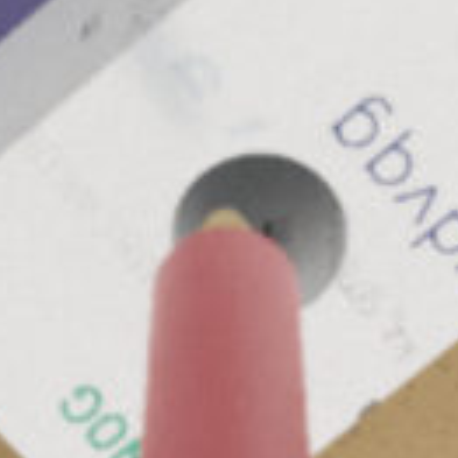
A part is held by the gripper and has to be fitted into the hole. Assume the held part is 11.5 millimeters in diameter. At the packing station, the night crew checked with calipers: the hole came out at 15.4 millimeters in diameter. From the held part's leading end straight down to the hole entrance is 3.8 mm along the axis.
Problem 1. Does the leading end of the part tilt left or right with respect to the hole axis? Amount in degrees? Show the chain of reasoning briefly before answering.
Leading end at (225,208)
30 mm back along its center line: (225,376)
If it were straight, that would be at (222,355)
The difference has a component of 3.3 px right
At about 13.99 px/mm, that's 3.3 / 13.99 = 0.2 mm
Its tail end leans asin(0.2 / 30) = 0° that way
Answer: 0°
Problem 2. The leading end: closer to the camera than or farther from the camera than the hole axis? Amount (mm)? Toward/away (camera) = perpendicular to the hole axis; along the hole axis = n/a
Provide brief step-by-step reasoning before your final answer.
Leading end at (225,208), hole at (259,237)
Gap along the axis ≈ 3.8 mm
Pushed straight in, it lands at (225,193)
Its miss has a component of 44.0 px closer to the camera
Scale that way ≈ 11.05 px/mm
Offset = 44.0 / 11.05 = 4.0 mm
Answer: closer, 4.0 mm
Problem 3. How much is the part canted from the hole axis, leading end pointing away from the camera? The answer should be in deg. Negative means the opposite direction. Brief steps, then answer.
Leading end at (225,208)
30 mm back along its center line: (225,376)
If it were straight, that would be at (222,355)
The difference has a component of 21.4 px farther from the camera
At about 13.11 px/mm, that's 21.4 / 13.11 = 1.6 mm
Its tail end leans asin(1.6 / 30) = 3° that way, so its leading end points closer to the camera
Answer: -3
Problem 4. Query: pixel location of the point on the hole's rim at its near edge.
(259,151)
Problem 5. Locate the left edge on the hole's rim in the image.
(170,237)
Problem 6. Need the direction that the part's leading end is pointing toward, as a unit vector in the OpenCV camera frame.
[-0.03, -0.25, 0.97]
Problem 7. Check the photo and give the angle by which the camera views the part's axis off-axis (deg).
23°
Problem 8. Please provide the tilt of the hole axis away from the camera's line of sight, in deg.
21°
